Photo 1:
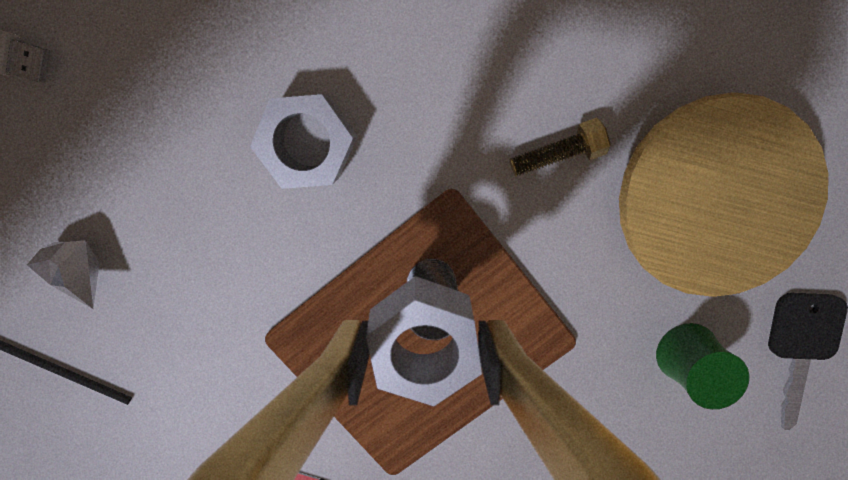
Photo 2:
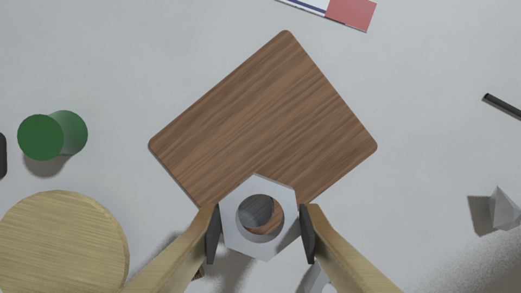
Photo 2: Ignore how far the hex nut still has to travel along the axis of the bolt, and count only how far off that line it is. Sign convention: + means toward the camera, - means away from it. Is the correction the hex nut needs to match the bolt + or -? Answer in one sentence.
The correction is -.

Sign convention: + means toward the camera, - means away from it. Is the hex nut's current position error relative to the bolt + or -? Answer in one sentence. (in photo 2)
The error is +.

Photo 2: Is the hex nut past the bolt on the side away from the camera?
No

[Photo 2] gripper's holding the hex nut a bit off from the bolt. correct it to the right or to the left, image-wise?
to the left

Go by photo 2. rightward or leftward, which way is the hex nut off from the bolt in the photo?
rightward

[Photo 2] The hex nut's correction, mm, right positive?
-3.2 mm

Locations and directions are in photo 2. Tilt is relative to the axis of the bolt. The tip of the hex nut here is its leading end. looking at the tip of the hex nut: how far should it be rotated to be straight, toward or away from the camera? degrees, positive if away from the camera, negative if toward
-7.5°

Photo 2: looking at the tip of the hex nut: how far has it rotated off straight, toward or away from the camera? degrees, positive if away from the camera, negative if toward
+7.5°

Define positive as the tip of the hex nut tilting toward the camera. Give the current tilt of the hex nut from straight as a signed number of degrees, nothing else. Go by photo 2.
-7.5
